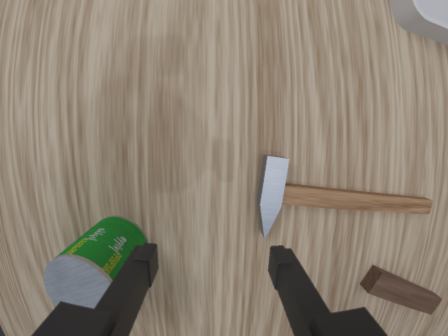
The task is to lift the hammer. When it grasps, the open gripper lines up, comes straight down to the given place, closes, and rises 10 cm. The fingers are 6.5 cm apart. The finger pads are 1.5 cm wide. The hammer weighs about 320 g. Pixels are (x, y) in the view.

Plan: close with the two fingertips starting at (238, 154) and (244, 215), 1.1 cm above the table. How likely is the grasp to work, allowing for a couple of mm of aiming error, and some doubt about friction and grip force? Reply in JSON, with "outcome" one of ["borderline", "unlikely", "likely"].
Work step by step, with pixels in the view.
Way in: clear.
Between the pads: nothing. They close 0.9 cm to the side of it.
Answer: {"outcome": "unlikely"}
